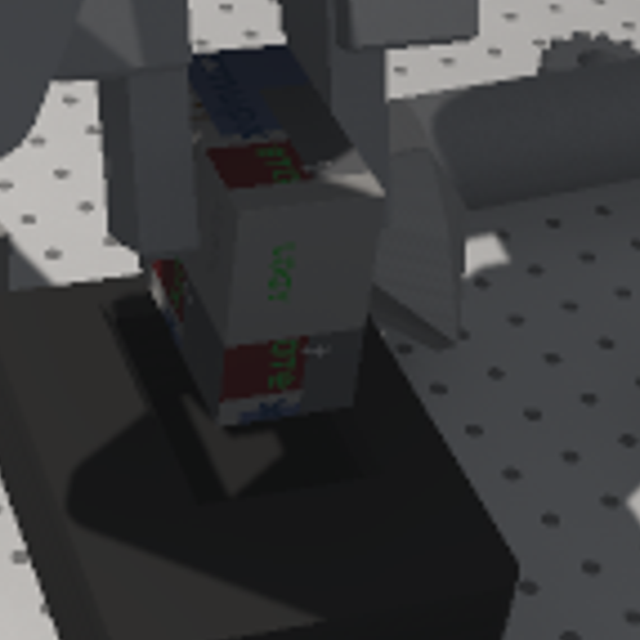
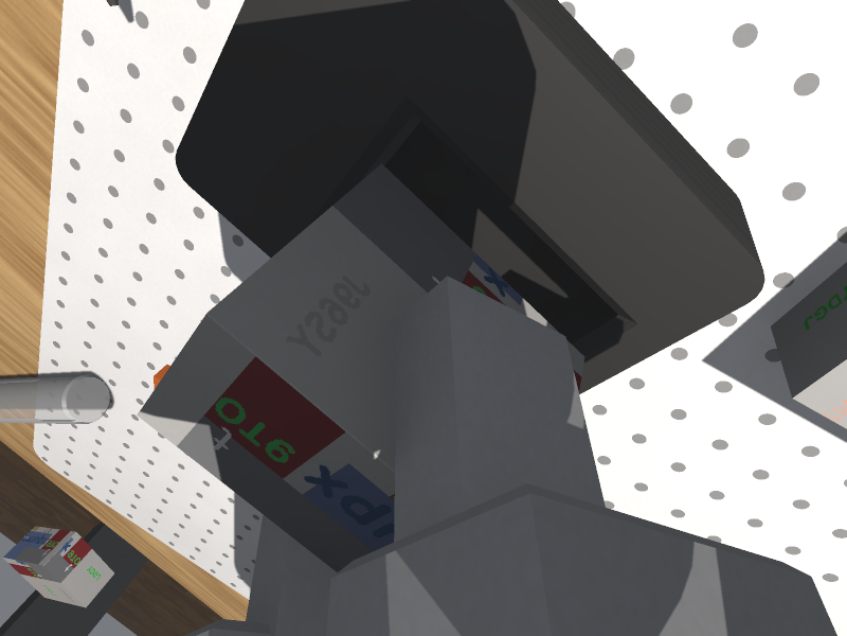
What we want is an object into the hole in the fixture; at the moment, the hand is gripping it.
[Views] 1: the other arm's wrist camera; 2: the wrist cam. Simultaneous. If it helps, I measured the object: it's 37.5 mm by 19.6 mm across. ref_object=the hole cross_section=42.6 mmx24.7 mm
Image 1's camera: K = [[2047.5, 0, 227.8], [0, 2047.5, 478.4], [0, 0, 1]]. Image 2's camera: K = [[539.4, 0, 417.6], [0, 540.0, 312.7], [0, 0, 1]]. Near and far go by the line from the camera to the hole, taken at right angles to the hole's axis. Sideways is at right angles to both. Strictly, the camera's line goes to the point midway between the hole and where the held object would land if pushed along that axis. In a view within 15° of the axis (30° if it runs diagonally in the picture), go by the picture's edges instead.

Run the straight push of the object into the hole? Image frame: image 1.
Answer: Yes. It's lined up and straight, so push it straight in.

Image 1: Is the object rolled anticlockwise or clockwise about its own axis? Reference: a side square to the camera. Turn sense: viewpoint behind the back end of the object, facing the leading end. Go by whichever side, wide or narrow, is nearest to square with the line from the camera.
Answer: anticlockwise

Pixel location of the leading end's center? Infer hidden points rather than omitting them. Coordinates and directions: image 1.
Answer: [241, 333]

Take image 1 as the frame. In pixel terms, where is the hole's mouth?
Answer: [235, 385]

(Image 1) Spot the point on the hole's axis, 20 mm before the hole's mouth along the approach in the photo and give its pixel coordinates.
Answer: [247, 274]

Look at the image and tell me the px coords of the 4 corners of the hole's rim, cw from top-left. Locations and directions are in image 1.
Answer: [114, 308], [267, 288], [366, 467], [199, 494]

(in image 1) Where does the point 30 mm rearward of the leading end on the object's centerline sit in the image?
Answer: [260, 155]

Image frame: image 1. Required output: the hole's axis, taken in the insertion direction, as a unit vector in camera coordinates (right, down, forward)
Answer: [-0.08, 0.74, 0.67]

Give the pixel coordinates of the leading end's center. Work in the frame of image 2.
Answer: [441, 302]

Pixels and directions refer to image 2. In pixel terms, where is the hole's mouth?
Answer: [462, 272]

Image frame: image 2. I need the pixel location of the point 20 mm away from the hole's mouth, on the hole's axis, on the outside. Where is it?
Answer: [420, 347]

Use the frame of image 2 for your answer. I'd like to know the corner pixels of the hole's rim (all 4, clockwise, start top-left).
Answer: [408, 117], [617, 322], [503, 392], [322, 227]

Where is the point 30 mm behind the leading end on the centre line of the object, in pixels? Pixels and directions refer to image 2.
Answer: [351, 460]

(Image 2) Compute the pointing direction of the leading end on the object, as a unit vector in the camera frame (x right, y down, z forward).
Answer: [0.33, -0.54, 0.77]

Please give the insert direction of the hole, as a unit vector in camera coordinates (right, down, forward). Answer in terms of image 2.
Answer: [0.33, -0.54, 0.77]

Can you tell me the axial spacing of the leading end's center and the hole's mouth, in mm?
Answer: 10.1 mm

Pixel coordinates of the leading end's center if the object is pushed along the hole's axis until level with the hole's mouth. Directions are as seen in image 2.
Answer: [460, 269]

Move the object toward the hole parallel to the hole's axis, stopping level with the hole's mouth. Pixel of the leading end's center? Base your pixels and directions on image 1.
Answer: [235, 387]
